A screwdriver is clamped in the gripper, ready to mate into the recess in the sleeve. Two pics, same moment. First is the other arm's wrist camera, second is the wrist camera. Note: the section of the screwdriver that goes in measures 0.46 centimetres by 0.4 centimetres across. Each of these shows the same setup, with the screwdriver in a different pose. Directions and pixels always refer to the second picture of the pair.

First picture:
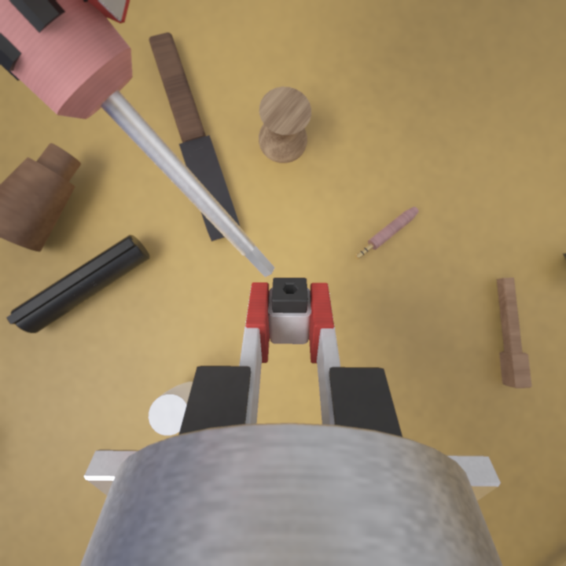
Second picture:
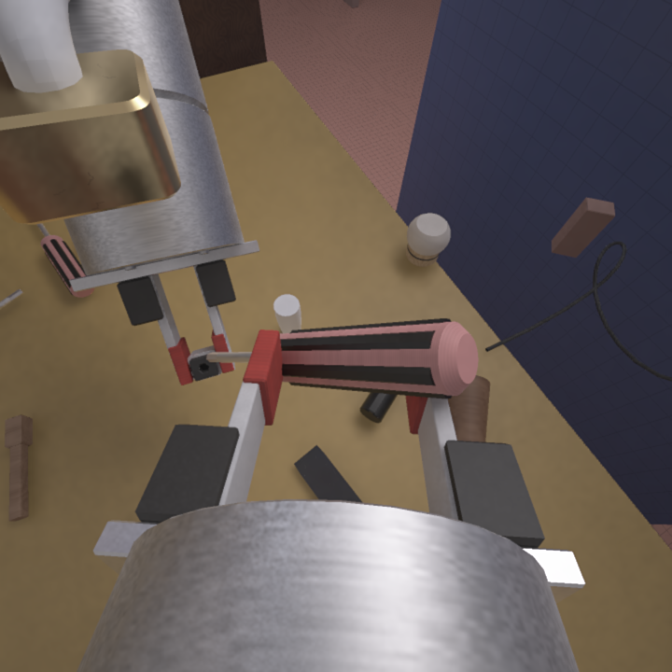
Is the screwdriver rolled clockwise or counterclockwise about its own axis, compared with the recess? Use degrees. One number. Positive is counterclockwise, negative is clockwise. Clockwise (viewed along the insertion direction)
2
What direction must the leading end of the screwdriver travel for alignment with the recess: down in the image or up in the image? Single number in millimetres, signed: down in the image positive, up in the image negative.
8.3
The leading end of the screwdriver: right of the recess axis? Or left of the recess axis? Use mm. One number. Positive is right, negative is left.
4.5
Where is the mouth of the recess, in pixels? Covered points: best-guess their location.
[204, 368]
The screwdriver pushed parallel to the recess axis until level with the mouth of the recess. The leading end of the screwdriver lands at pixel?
[212, 352]

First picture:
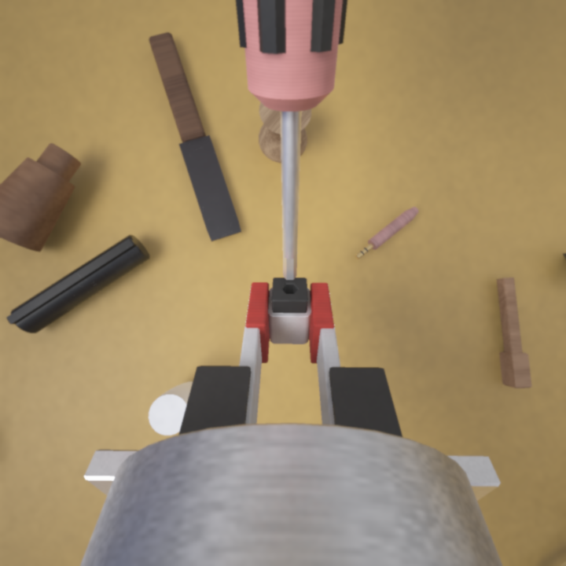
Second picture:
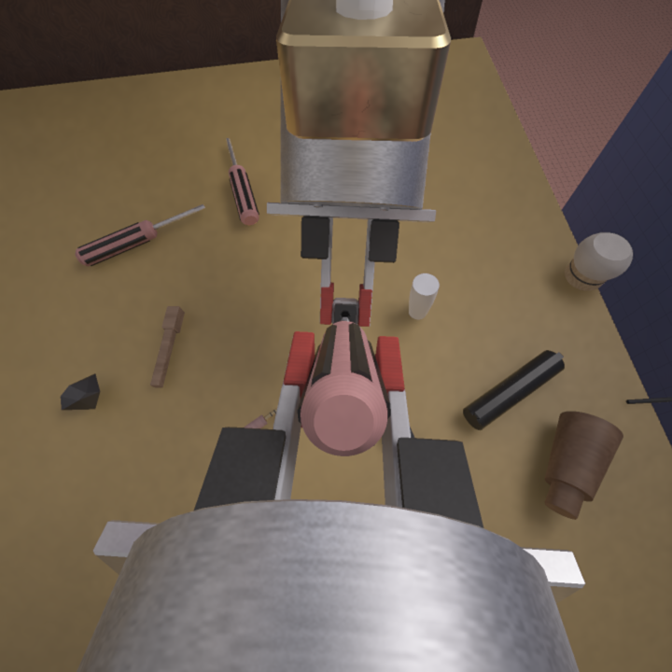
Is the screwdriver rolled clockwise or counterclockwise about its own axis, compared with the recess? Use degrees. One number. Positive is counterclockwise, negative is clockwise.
0
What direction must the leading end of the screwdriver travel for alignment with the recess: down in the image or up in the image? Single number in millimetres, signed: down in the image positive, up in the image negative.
-2.6
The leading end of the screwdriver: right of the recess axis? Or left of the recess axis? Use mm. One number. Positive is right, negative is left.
-0.1
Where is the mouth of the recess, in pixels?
[345, 315]
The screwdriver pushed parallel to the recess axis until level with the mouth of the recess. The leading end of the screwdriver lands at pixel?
[344, 319]

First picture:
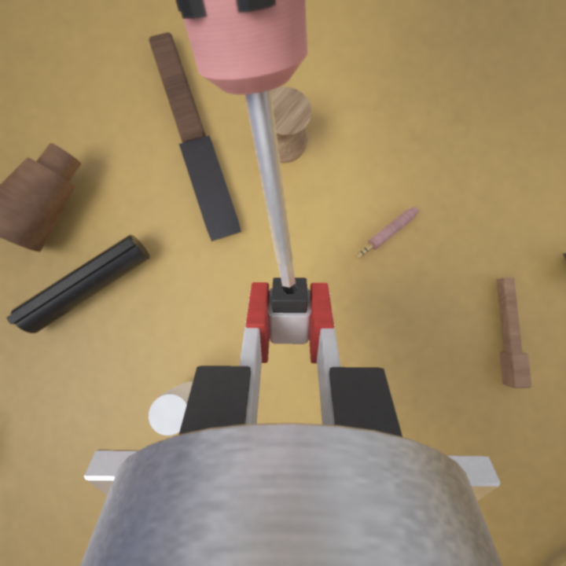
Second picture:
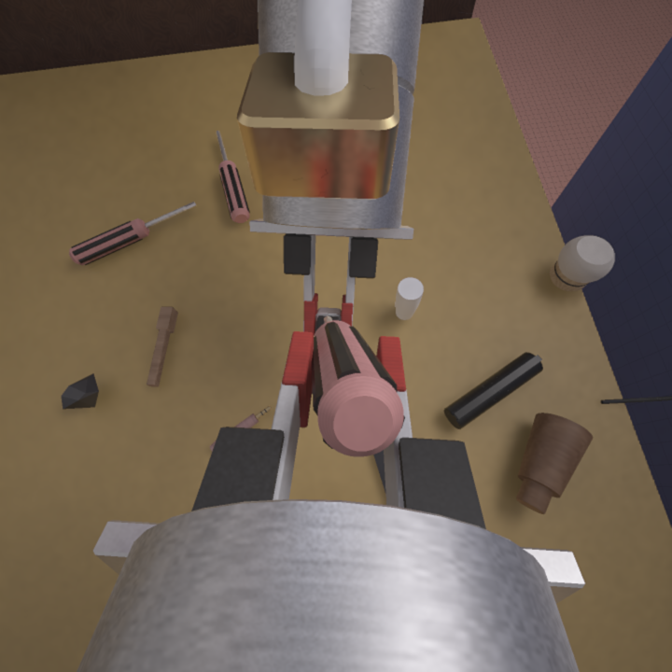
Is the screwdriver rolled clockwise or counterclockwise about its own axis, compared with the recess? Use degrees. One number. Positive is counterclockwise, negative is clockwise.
-20
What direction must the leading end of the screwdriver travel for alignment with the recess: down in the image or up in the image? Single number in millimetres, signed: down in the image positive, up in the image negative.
7.2
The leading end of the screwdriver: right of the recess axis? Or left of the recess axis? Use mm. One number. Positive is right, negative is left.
0.9
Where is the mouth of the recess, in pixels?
[327, 327]
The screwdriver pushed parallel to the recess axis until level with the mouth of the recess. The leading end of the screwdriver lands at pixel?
[328, 315]

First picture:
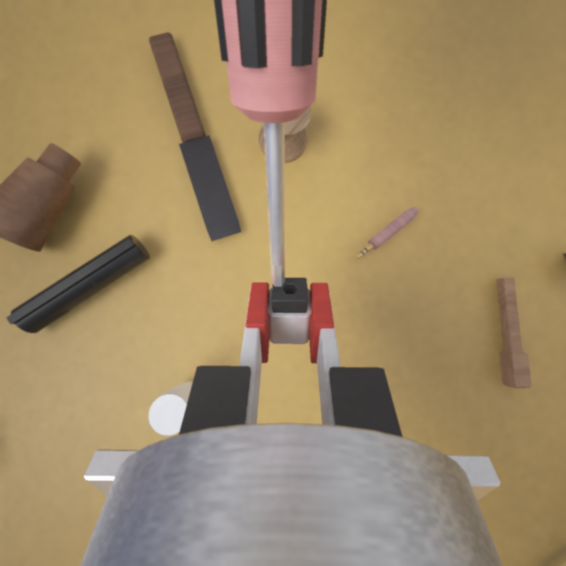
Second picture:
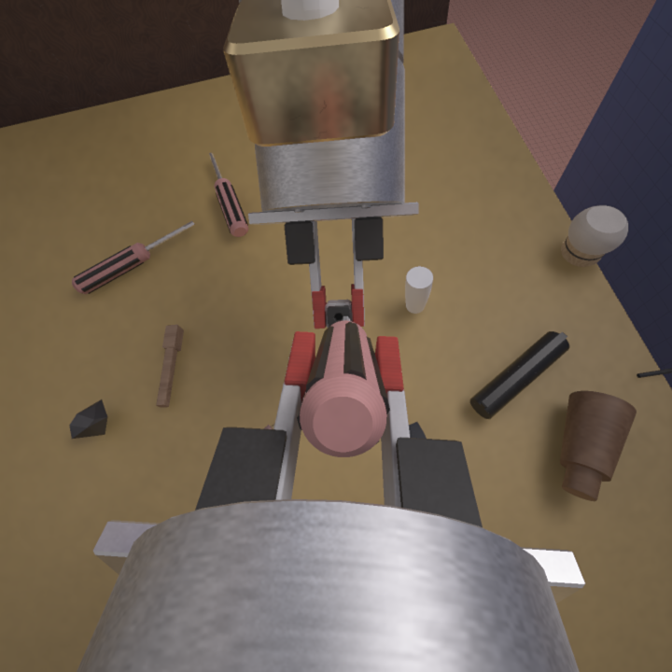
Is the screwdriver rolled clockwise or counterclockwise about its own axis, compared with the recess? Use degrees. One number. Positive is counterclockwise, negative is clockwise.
3
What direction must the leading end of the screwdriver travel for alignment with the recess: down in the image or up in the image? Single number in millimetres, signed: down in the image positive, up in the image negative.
-1.1
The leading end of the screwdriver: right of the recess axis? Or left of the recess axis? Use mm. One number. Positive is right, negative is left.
4.1
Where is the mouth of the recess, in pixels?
[338, 317]
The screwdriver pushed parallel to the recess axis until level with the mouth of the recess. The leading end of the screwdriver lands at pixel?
[345, 319]

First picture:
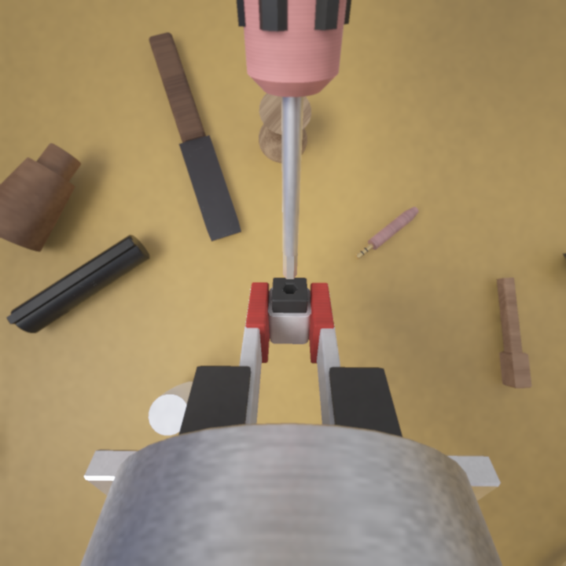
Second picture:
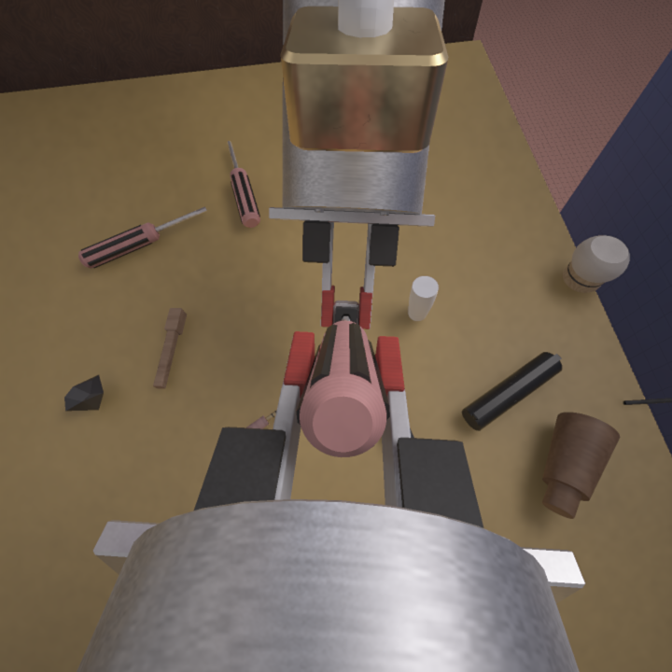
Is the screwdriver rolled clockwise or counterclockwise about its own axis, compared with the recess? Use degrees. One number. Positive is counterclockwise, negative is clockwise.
0
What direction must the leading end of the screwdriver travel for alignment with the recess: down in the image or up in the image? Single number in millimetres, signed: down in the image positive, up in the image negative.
0.0
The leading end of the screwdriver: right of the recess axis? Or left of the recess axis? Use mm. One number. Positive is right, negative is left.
0.0
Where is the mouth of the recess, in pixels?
[345, 318]
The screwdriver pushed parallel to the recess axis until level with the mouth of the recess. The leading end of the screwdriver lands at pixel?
[345, 318]
